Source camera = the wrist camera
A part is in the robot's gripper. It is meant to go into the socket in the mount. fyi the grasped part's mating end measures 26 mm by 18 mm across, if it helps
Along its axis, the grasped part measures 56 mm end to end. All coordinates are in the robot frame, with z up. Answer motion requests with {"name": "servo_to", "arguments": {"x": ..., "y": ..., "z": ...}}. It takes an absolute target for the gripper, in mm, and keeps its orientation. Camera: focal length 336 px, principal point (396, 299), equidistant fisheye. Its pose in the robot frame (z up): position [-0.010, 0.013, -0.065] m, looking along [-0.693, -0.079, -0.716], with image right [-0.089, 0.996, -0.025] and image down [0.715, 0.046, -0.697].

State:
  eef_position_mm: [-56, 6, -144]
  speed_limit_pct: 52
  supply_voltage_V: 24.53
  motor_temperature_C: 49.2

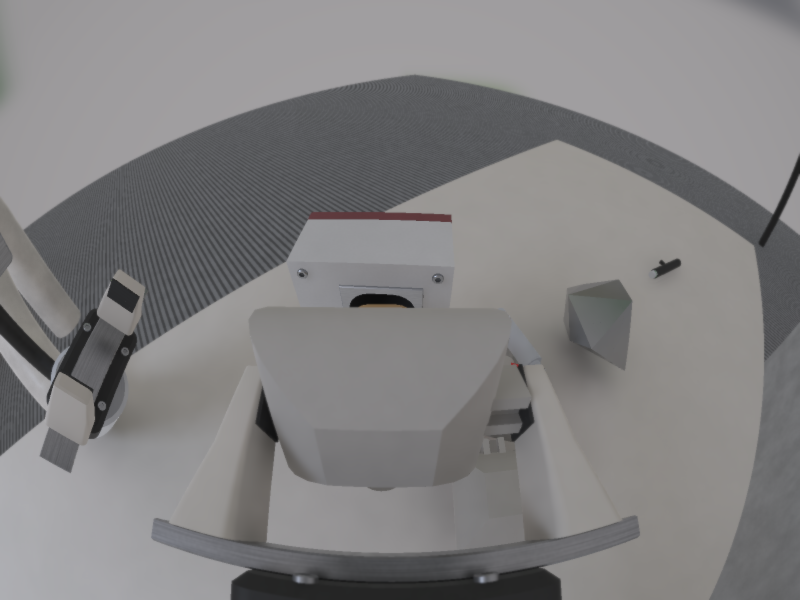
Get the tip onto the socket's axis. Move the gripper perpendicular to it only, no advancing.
{"name": "servo_to", "arguments": {"x": -56, "y": 3, "z": -154}}
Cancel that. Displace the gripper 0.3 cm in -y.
{"name": "servo_to", "arguments": {"x": -56, "y": 3, "z": -144}}
